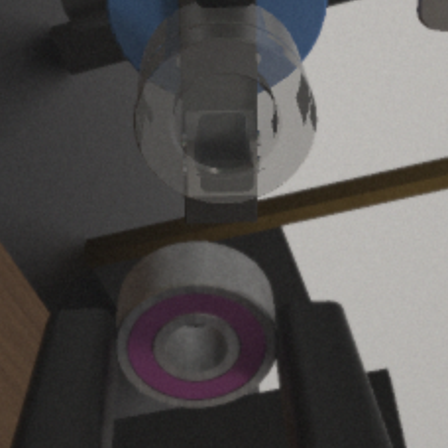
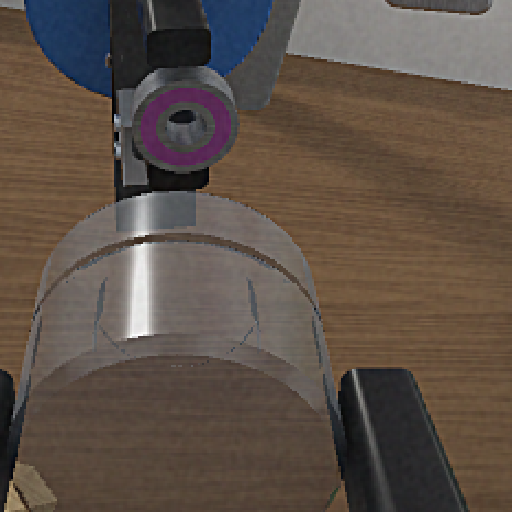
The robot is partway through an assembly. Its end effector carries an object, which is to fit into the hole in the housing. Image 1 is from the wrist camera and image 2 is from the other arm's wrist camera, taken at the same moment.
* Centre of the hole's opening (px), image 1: (225, 124)
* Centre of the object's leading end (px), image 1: (195, 304)
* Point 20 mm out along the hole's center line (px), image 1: (231, 181)
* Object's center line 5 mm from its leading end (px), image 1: (196, 335)
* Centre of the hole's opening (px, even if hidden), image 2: (176, 303)
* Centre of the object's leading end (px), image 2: (185, 127)
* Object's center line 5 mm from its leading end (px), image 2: (183, 113)
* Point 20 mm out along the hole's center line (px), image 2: (176, 205)
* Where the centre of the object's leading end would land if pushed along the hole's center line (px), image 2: (189, 339)
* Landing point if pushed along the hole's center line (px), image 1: (193, 117)
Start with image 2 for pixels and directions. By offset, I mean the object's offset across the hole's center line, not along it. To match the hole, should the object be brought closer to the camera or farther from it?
Closer
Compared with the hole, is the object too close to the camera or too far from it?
Too far
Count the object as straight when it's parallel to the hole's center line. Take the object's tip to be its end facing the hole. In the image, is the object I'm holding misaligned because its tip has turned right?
Yes
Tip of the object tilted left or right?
Right
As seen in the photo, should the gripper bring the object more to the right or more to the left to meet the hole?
It should bring it more to the left.
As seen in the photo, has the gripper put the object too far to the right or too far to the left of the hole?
It has put it too far to the right.
